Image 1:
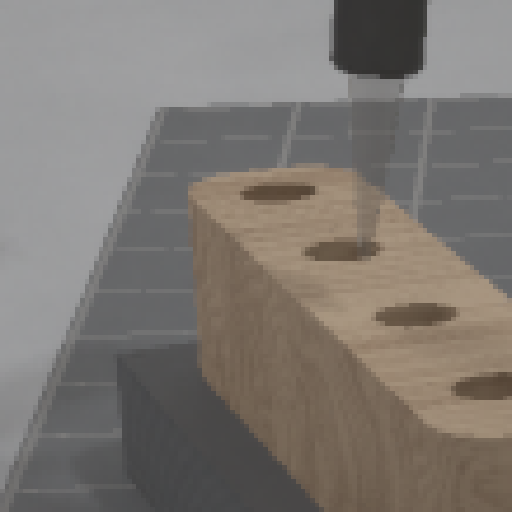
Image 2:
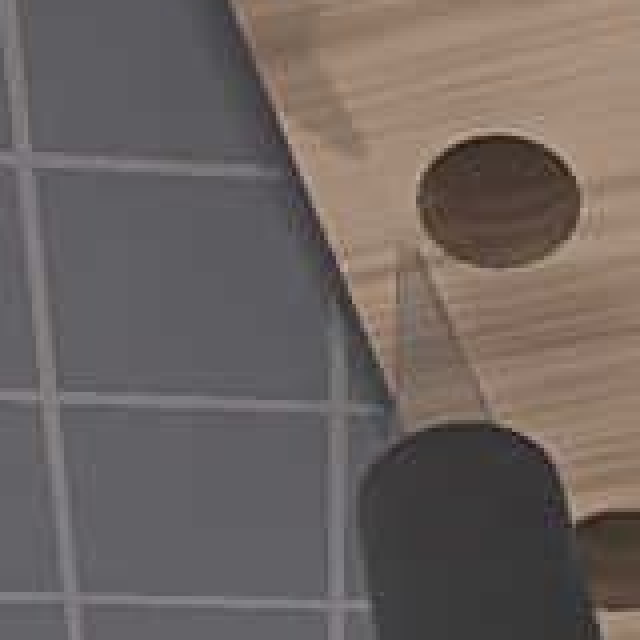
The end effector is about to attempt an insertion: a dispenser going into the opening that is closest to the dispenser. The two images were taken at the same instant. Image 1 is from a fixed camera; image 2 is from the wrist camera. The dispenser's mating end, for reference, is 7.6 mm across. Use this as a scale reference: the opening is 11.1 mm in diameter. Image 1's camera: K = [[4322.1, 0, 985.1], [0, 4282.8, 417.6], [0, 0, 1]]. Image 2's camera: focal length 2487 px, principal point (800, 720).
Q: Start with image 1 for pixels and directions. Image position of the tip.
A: (364, 257)

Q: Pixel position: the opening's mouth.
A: (415, 314)

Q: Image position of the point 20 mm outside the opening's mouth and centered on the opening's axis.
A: (406, 167)

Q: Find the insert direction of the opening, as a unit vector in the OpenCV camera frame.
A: [0.02, 0.95, 0.31]

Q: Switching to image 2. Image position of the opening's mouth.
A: (499, 203)

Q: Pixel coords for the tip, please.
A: (408, 255)

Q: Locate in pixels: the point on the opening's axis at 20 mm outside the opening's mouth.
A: (506, 395)

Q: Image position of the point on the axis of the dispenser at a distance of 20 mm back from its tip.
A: (447, 444)

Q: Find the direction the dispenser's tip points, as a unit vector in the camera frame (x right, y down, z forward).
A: [-0.23, -0.69, 0.69]

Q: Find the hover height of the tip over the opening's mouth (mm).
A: 7.8

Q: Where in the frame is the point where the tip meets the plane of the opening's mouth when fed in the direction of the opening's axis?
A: (408, 184)

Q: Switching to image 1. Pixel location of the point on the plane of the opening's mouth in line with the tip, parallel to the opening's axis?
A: (368, 314)

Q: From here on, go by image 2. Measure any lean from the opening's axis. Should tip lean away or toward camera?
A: toward

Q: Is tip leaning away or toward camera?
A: away

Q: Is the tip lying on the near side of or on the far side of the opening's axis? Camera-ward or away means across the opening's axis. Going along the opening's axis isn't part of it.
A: Near side

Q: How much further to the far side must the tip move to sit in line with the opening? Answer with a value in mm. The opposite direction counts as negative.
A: 1.4

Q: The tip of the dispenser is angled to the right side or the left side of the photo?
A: It is angled to the left side.

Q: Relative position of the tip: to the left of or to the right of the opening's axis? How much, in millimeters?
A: 6.0 mm left

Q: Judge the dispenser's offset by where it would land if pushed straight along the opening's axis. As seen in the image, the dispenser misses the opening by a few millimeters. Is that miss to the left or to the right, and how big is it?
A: To the left, 6.0 mm

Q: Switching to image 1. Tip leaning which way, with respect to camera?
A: Toward the camera.
